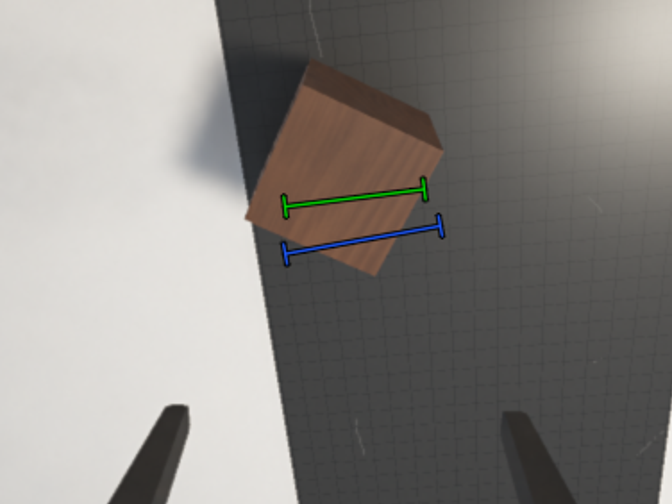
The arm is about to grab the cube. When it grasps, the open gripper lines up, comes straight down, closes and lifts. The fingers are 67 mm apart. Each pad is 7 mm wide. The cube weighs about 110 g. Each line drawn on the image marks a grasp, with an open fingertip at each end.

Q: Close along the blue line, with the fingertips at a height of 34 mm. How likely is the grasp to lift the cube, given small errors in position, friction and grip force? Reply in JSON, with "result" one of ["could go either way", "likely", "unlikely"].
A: {"result": "unlikely"}
